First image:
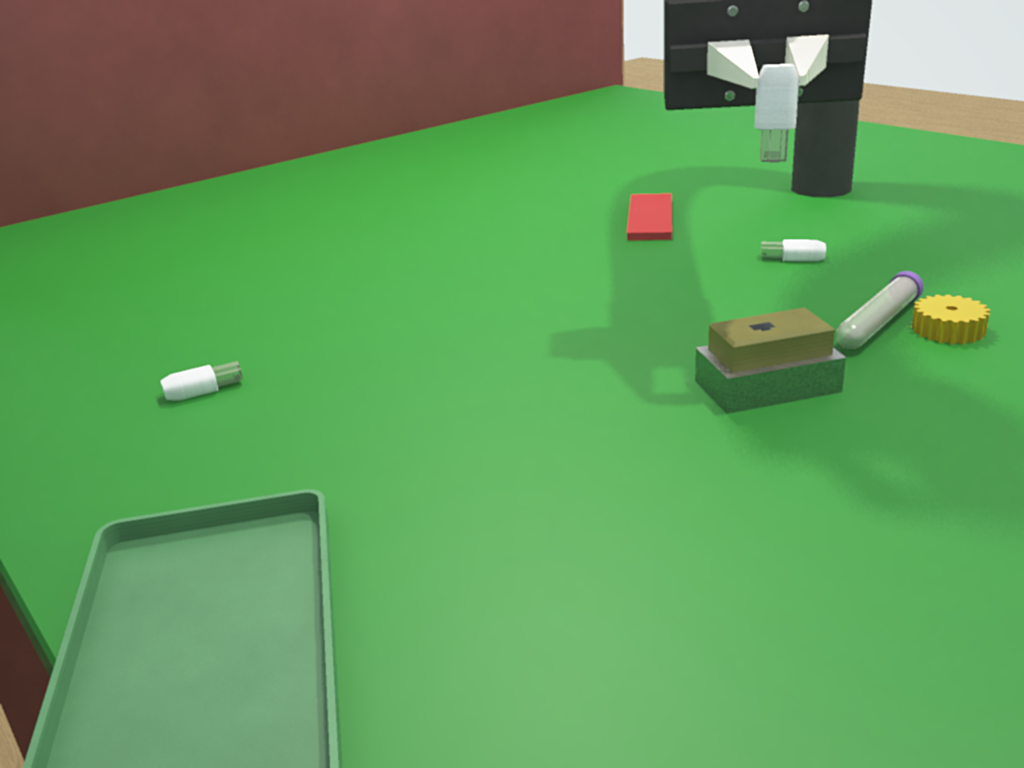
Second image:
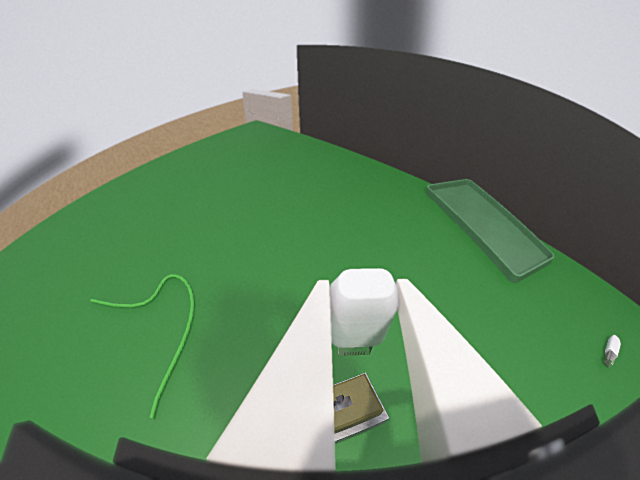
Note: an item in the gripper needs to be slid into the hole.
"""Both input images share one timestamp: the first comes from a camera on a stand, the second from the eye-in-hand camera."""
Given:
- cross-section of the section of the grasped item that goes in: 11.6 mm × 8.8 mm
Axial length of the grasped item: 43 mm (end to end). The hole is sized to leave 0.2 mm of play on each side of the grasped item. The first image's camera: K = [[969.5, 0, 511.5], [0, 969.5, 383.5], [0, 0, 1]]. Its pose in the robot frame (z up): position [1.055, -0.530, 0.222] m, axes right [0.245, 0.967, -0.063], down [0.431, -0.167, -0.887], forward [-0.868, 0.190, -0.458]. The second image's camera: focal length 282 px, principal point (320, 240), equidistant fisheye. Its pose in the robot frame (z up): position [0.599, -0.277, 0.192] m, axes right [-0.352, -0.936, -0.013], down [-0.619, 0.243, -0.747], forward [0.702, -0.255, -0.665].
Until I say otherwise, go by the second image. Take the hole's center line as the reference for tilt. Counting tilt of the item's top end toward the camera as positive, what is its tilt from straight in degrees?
6°
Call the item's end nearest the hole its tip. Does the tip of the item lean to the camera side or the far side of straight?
It leans to the far side, by 6°.
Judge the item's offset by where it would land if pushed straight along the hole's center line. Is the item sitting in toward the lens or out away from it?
in
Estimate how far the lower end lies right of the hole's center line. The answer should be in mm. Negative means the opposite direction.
-0.4
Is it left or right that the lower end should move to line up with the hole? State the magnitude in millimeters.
right, 0.4 mm
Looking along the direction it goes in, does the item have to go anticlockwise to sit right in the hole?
Yes
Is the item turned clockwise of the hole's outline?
Yes.
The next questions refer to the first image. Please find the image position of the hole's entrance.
(761, 326)
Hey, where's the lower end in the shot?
(772, 160)
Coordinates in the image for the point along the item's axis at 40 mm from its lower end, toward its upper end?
(778, 72)
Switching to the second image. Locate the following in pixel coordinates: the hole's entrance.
(342, 403)
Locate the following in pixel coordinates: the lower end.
(353, 347)
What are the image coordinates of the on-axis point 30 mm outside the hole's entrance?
(345, 389)
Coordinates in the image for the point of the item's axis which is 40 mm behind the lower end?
(365, 290)
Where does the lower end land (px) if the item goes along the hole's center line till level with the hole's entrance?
(341, 405)
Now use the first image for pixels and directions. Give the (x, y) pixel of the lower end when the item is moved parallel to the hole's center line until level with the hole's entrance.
(762, 325)
